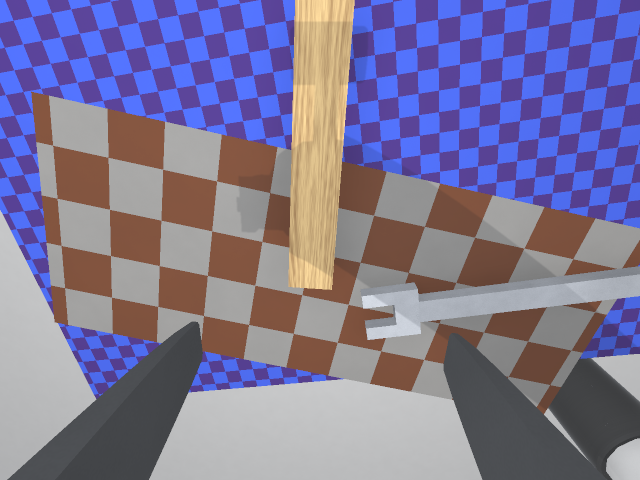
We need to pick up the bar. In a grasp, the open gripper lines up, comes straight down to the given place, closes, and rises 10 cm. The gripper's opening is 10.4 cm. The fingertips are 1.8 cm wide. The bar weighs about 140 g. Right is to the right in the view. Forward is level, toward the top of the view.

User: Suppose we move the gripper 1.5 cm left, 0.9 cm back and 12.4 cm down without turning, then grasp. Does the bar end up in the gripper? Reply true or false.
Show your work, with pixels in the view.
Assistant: Open fingertips: (244, 250) and (372, 255)
Their height above the table: 3.6 cm
Way in: clear.
Between the pads: nothing. They close 0.6 cm short of it.
Answer: false

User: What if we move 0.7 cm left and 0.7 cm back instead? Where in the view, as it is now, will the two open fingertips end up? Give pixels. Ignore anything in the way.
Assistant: (187, 352) and (427, 363)

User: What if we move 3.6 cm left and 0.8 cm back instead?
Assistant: (122, 353) and (358, 364)

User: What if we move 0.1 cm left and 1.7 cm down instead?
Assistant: (212, 315) and (430, 325)

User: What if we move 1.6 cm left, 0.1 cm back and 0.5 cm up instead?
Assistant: (158, 349) and (410, 360)
